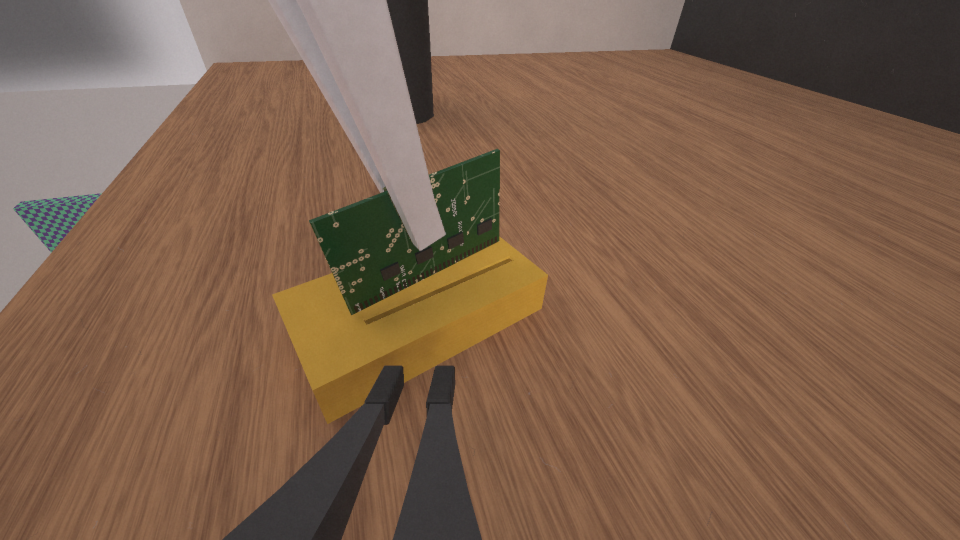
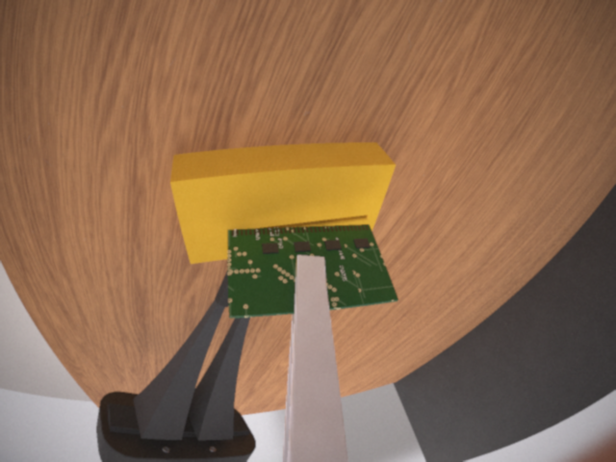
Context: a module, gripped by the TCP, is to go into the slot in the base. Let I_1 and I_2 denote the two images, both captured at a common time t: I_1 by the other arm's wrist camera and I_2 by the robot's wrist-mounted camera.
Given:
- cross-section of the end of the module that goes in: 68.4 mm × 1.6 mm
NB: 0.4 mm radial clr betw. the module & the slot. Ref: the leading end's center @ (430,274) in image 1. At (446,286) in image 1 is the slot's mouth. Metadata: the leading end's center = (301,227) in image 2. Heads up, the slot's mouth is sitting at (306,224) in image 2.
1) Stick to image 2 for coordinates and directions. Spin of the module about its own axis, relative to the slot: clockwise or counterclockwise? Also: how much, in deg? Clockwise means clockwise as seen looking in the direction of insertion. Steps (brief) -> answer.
Across its leading end, its midline runs from (230,230) to (366,225)
Matched to the slot, that would run from (230,230) to (366,224)
So it's rolled about 0°
Final answer: 0 degrees
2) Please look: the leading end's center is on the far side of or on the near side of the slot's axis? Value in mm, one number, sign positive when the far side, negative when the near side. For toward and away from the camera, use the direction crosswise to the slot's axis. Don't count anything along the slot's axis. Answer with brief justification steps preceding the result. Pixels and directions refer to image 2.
Image 2: leading end at (301,227), slot at (306,224)
Image 1: leading end at (430,274), slot at (446,286)
Let g be the gap along the axis, d the offset away from image 2's camera, and s the offset to the right in image 2
s ≈ -2.6 mm
In image 2 it looks 0.4 mm out along the axis: 0.75 g + 0.67 d + 0.01 s = 0.4
In image 1 it looks 5.1 mm out along the axis: 0.74 g - 0.42 d + 0.53 s = 5.1
Solving: g = 5.6 mm, d = -5.6 mm
Final answer: -5.6
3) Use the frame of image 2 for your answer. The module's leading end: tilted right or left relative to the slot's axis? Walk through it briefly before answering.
Leading end at (301,227)
10 mm back along its center line: (304,244)
If it were straight, that would be at (307,243)
The difference has a component of 2.6 px left
At about 2.24 px/mm, that's 2.6 / 2.24 = 1.2 mm
Its tail end leans asin(1.2 / 10) = 7° that way, so its leading end points right
Final answer: right
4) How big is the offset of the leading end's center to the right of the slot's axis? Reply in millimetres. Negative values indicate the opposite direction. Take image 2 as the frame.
-2.6
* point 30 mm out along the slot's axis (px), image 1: (444,225)
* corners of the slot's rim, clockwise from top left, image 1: (366,318), (508,257), (511,260), (369,322)
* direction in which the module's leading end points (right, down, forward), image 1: [0.03, 0.70, 0.71]
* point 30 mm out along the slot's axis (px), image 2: (325,272)
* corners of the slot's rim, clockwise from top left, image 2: (237,231), (367,215), (366,218), (237,235)
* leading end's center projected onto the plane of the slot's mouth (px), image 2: (298,219)
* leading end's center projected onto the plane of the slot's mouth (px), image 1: (431,284)
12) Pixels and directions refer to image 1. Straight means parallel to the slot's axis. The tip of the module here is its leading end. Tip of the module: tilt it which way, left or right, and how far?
4° to the left
